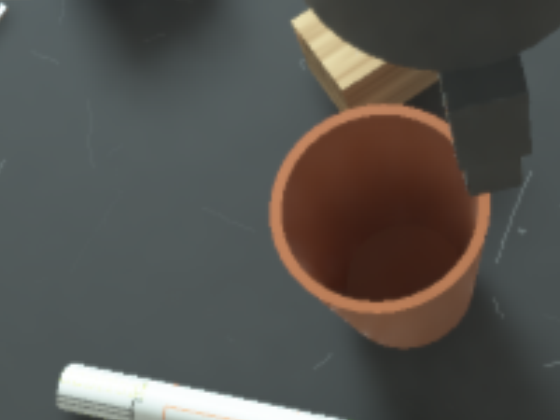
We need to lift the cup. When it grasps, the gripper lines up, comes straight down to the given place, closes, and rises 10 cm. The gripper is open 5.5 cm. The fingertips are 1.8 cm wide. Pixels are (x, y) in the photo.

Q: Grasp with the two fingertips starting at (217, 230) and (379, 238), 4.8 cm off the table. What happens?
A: It's held firmly, and lifts cleanly.
